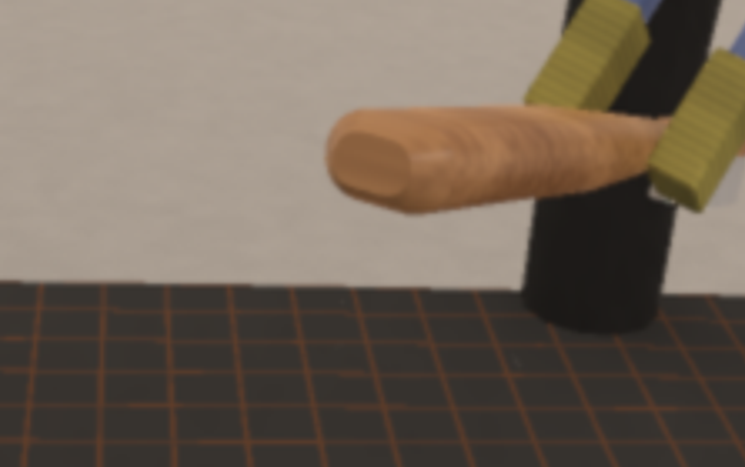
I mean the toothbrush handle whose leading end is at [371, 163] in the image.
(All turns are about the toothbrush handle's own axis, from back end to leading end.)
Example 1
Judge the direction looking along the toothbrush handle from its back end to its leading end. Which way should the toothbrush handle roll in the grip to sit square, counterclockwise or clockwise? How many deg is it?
12 degrees counterclockwise
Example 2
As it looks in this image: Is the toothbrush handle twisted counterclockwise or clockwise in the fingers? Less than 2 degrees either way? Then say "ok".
Counterclockwise
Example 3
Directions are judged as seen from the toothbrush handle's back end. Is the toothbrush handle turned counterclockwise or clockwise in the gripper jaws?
Clockwise
